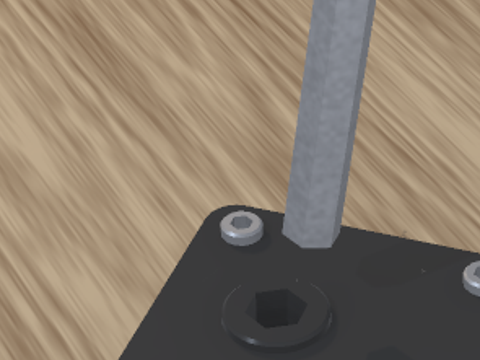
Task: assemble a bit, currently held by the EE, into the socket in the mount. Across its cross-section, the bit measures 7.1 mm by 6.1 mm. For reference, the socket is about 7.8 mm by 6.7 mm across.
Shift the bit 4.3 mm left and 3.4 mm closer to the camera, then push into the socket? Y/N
No. Tilt the bit's rear end 8° left and 5° closer to the camera, pivoting on its tip. Then make that move, and slide it straight in.
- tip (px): (310, 235)
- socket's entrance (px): (276, 308)
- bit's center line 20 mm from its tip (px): (332, 87)
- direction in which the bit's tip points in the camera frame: [-0.15, 0.80, 0.59]
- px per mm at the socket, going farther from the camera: 5.4
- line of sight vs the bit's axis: 57°
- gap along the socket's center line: 8.3 mm
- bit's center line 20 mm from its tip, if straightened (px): (309, 95)
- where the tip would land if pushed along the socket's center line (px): (311, 289)
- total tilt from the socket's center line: 9°
